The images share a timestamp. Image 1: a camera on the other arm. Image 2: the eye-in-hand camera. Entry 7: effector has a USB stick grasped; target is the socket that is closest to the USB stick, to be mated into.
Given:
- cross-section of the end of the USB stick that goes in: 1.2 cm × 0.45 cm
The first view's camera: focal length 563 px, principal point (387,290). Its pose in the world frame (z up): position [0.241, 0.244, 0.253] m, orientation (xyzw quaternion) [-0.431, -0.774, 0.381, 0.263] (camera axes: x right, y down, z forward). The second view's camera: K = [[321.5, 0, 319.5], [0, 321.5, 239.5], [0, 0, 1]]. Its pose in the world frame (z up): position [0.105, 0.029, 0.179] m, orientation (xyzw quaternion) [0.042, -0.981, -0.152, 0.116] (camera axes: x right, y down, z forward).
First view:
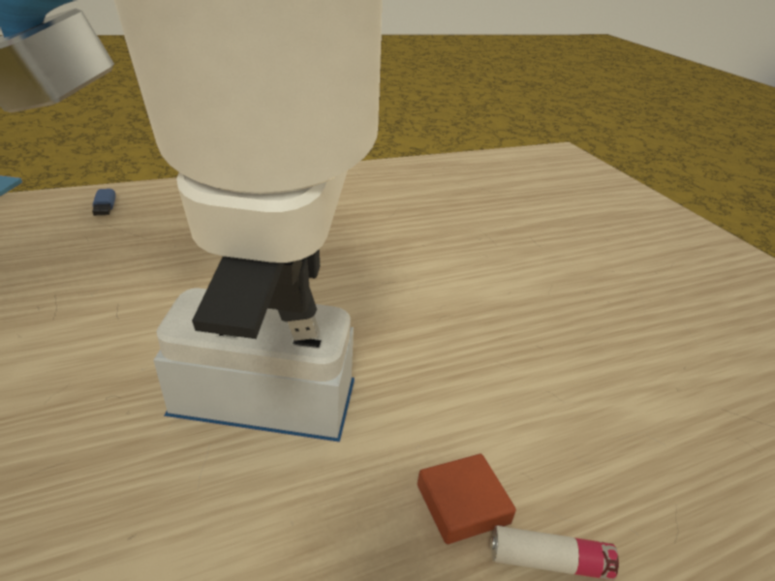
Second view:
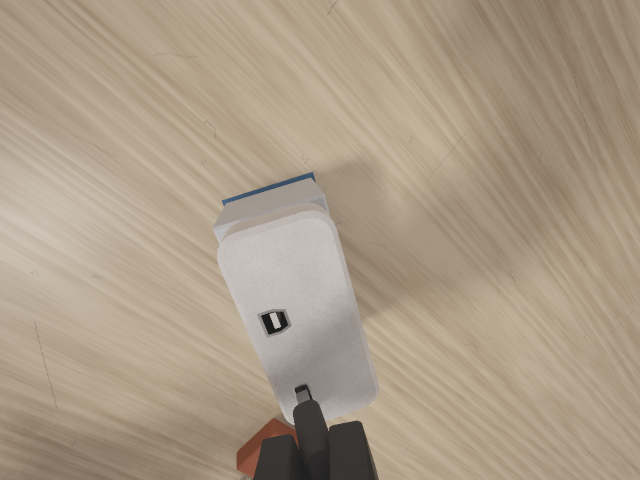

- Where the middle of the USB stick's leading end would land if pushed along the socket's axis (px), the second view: (305,398)
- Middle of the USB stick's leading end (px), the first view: (307,336)
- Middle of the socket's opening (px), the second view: (305,398)
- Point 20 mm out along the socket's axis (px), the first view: (306,309)
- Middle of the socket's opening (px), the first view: (307,342)
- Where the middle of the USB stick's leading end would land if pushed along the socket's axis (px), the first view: (307,342)
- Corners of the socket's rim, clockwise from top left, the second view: (293,388), (306,383), (315,407), (303,411)
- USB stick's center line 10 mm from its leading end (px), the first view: (300,318)
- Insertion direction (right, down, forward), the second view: [-0.15, -0.33, 0.93]
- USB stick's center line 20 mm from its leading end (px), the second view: (314,437)
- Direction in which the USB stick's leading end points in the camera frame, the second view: [-0.18, 0.01, 0.98]
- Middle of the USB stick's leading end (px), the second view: (306,405)
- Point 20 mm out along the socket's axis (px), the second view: (311,445)

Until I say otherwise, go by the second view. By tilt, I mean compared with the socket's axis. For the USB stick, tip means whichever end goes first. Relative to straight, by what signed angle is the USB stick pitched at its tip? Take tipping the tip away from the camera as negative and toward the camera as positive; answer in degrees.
-19.2°

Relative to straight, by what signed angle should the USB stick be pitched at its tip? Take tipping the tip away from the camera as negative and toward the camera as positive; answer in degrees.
+19.2°

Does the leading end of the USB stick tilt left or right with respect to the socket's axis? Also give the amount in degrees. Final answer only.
3.9° left
